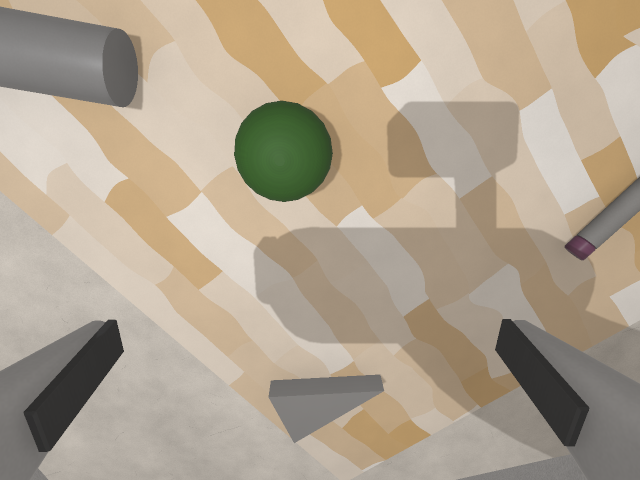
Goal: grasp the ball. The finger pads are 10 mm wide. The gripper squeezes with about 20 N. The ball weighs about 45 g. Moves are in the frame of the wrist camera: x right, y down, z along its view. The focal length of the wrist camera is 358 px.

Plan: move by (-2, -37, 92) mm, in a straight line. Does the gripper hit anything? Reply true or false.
false

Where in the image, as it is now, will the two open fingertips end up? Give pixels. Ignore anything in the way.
(215, 217) and (407, 218)

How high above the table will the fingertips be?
45 mm

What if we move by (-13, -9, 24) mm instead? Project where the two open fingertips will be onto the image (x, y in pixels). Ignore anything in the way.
(122, 287) and (425, 287)

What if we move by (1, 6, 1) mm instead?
(125, 356) and (499, 354)

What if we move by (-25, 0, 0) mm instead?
(27, 335) and (405, 333)

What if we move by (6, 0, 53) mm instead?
(206, 301) and (448, 300)

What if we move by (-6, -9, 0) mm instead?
(97, 300) and (474, 300)
